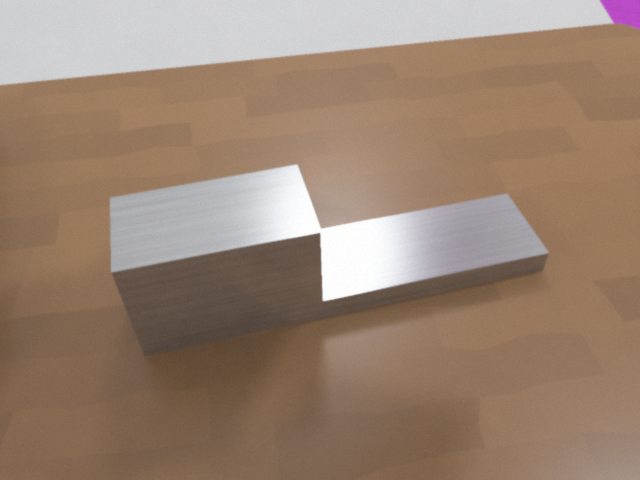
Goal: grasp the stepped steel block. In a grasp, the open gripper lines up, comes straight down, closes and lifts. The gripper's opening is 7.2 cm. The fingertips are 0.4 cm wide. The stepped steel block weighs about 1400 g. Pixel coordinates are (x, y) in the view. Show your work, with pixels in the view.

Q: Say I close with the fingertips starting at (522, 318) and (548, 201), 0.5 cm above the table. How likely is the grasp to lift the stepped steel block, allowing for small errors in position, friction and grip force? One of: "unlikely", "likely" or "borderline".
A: Way in: clear.
The fingers overlap it by 0.5 cm from their tips.
They meet a corner or a slope.
That's too steep for friction to hold.
Answer: unlikely
